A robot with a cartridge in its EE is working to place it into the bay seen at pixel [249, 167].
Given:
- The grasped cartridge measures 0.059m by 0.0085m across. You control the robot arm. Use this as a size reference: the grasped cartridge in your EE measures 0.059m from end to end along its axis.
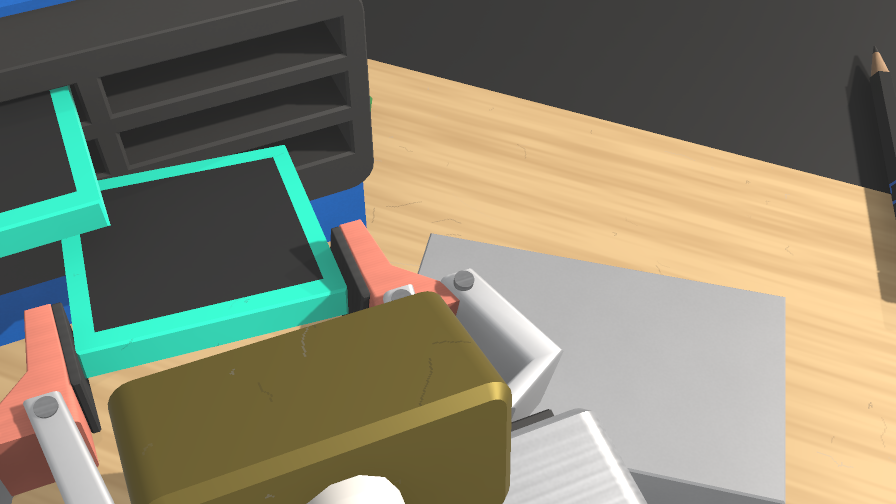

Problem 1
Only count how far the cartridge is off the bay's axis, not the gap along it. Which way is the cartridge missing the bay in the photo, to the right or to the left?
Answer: It's missing it to the left.
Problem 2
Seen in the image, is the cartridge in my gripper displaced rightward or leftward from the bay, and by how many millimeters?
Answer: Leftward, 19.5 mm
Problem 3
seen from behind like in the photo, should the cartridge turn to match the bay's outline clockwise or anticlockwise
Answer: anticlockwise
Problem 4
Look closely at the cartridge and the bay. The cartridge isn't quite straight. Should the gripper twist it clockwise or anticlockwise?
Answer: anticlockwise
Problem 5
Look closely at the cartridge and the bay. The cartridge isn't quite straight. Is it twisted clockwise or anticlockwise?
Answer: clockwise
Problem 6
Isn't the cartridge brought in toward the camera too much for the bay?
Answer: Yes
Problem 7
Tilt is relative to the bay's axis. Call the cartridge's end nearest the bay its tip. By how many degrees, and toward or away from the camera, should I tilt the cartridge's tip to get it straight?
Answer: 7 degrees, toward the camera.
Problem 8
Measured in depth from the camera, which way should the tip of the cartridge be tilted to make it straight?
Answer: Toward the camera
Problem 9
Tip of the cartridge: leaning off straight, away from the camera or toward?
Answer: Away
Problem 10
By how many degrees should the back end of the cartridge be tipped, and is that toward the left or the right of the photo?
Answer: 2°, toward the right.
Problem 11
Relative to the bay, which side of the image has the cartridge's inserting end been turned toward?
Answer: Right
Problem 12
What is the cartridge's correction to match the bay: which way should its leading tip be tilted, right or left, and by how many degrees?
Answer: Left, 2 degrees
